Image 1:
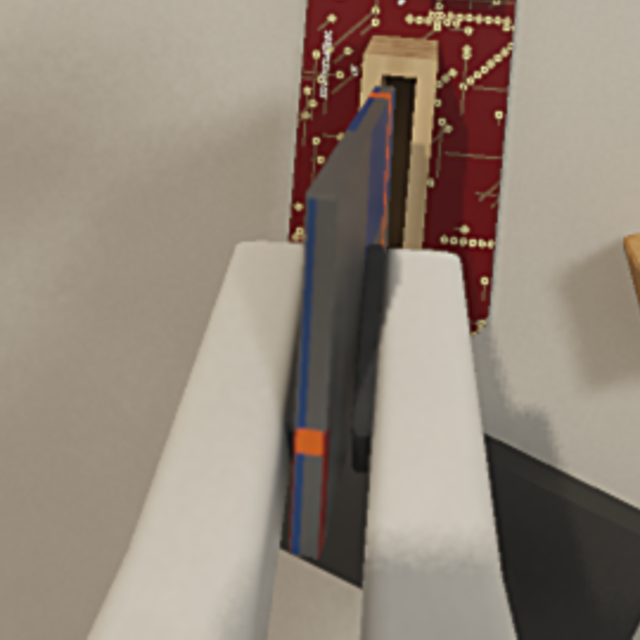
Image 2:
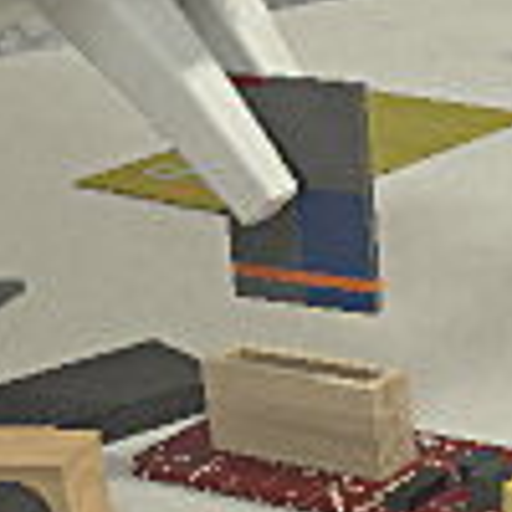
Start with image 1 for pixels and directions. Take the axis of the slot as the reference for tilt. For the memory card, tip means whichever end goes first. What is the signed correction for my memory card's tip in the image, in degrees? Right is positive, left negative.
-3°
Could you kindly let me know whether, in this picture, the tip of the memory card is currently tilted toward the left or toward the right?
The tip is tilted toward the right.
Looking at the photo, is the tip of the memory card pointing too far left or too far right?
It's pointing too far right.
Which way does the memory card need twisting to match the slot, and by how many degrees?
Clockwise, 2°
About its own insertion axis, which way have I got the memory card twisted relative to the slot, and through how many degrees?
Counterclockwise, through 2 degrees.
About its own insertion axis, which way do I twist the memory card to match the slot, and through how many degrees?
Clockwise, through 2 degrees.
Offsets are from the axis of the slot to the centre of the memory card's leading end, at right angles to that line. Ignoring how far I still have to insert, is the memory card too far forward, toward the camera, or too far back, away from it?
It's too far forward.
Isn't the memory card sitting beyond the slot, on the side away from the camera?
No
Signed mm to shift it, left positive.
-0.9 mm
